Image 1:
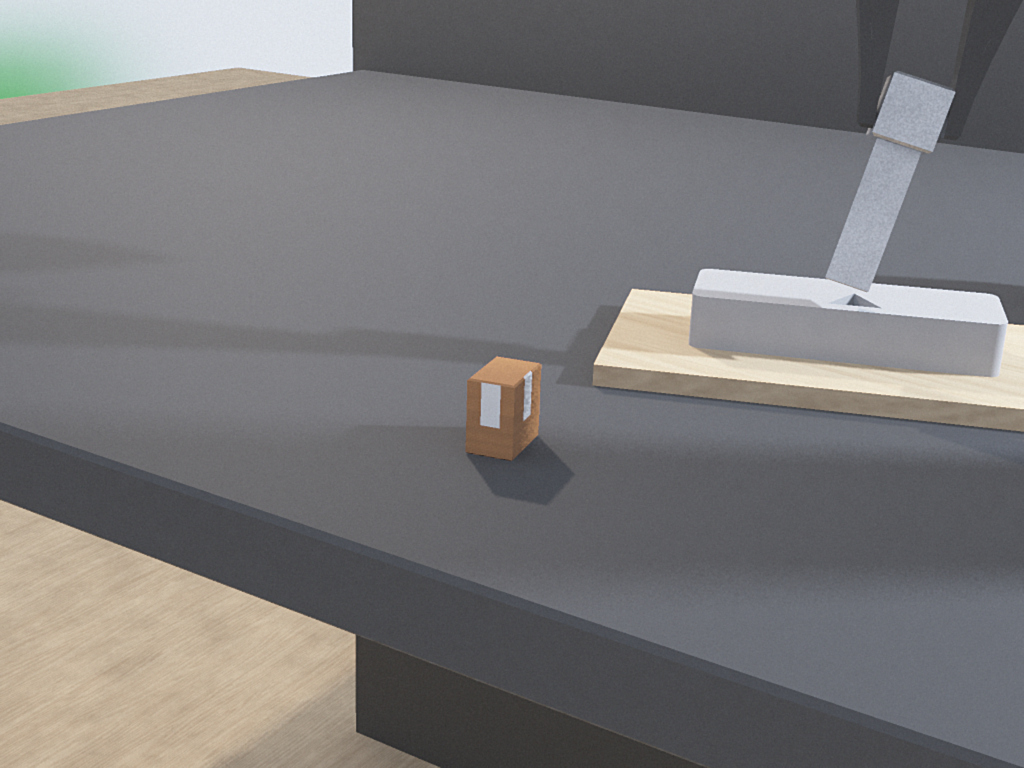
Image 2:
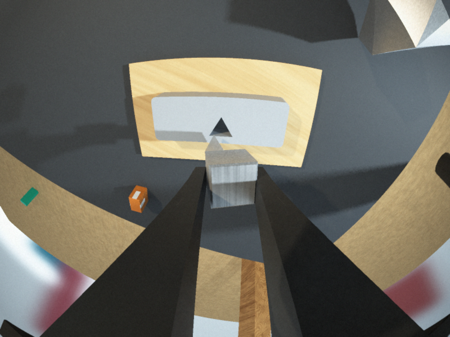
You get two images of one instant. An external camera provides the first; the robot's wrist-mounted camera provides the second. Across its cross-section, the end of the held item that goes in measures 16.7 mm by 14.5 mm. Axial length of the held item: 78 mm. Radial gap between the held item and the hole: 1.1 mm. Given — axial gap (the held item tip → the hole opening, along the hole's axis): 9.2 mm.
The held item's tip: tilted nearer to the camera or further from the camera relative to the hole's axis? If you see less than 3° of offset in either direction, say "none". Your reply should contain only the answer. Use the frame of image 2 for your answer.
Further
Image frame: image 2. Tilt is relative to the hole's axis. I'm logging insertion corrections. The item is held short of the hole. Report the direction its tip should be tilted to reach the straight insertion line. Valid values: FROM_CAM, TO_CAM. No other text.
TO_CAM
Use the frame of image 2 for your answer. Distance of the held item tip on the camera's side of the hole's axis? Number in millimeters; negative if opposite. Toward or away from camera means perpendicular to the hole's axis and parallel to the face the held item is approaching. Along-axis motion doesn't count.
-11.5
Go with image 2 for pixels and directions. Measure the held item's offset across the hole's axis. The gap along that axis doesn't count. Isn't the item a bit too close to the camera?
No
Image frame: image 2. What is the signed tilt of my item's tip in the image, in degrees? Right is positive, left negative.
-11°
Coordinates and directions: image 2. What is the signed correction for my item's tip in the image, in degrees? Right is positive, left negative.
11°
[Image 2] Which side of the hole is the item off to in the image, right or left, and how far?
Left, 2.1 mm
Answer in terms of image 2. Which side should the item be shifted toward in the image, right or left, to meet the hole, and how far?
Right, 2.1 mm
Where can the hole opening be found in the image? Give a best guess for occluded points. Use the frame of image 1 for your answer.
[854, 301]
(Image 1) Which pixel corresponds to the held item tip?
[845, 284]
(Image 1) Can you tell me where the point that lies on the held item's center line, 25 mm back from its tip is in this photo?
[869, 221]
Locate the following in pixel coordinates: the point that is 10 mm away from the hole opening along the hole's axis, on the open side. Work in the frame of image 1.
[857, 276]
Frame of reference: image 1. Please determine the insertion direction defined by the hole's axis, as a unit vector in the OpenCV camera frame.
[-0.03, 0.94, 0.34]
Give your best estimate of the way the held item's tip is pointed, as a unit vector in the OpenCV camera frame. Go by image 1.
[-0.32, 0.93, 0.16]
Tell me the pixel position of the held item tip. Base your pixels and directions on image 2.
[214, 145]
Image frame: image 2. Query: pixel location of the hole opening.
[220, 130]
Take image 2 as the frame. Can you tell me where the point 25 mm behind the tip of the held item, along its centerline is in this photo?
[218, 154]
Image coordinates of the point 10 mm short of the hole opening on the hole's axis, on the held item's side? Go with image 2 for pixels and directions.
[219, 134]
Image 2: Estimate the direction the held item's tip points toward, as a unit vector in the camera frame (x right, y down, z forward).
[-0.17, -0.36, 0.92]
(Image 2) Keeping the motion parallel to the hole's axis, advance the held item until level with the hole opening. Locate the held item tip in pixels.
[215, 141]
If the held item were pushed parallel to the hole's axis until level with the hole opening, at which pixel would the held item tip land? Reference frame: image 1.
[842, 308]
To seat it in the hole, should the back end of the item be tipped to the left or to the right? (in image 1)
left
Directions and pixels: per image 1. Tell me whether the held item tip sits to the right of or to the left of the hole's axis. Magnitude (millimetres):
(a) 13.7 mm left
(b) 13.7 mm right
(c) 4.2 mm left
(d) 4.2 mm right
c
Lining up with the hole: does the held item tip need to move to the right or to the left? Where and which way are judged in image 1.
Right
